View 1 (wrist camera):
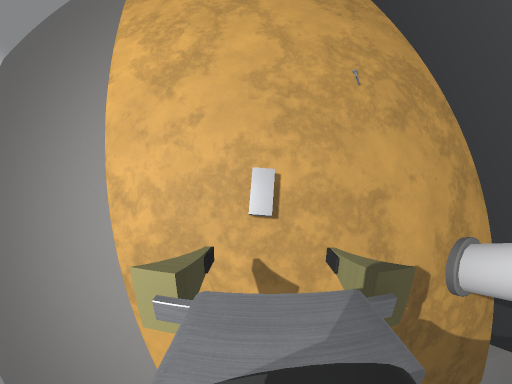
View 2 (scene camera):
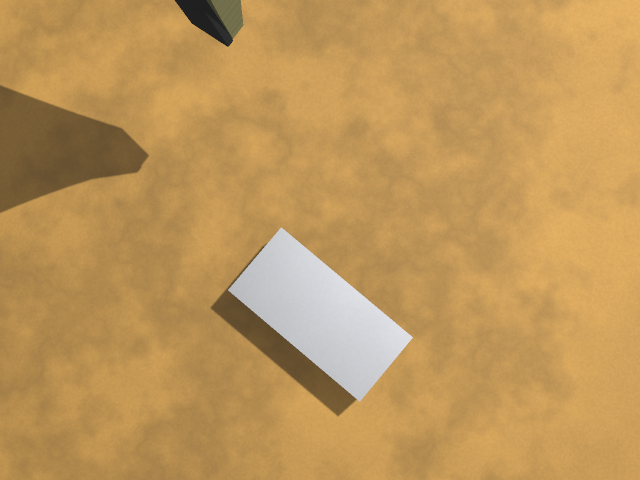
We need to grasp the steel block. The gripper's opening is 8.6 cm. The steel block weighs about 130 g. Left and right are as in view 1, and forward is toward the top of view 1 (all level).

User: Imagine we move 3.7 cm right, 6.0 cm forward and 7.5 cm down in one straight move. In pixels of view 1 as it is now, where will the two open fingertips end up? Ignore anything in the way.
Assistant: (261, 192) and (335, 194)

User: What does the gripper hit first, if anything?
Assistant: The steel block

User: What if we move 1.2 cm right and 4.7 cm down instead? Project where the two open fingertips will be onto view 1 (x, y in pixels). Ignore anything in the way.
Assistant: (236, 249) and (323, 249)

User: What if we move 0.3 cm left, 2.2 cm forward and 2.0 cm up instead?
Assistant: (204, 224) and (330, 226)

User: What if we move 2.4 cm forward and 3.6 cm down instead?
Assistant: (222, 223) and (314, 225)

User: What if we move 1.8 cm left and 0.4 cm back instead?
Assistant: (191, 257) and (303, 260)
